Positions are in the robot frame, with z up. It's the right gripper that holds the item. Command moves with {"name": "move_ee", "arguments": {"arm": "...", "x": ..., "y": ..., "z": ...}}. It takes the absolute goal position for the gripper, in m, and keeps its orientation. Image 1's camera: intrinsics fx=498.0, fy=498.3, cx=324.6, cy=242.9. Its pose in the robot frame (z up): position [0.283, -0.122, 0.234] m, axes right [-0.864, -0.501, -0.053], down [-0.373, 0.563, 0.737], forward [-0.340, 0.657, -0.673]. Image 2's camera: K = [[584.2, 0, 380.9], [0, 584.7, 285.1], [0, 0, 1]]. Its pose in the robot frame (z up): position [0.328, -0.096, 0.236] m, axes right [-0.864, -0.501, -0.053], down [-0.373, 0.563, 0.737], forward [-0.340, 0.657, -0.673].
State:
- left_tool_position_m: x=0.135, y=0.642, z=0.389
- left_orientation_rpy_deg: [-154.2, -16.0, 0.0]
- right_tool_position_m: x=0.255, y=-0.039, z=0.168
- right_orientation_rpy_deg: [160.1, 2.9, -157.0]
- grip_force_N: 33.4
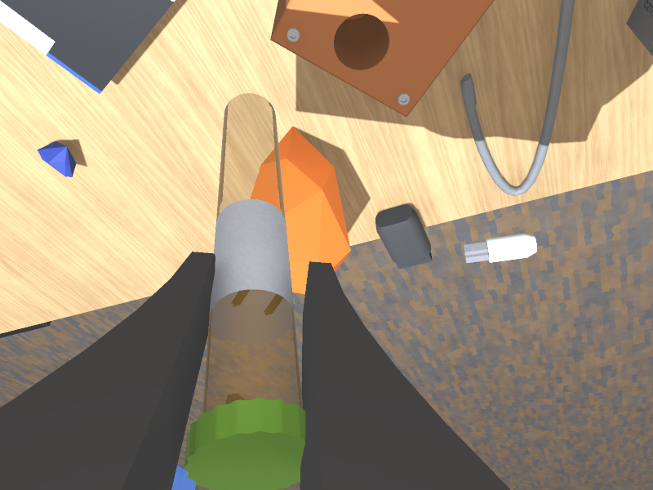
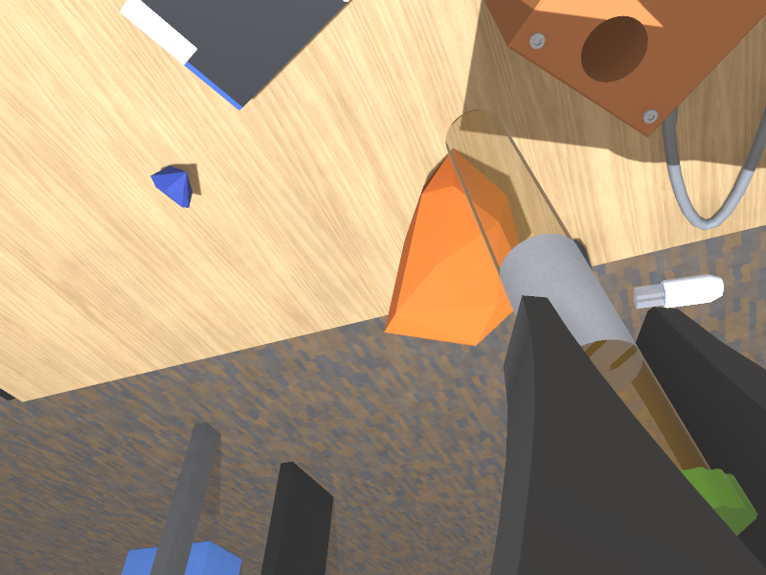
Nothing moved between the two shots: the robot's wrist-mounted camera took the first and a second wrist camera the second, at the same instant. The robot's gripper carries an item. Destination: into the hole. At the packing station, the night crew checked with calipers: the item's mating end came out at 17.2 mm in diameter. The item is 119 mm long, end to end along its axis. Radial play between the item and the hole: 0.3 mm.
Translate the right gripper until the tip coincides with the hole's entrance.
{"name": "move_ee", "arguments": {"arm": "right", "x": 0.234, "y": -0.075, "z": 0.156}}
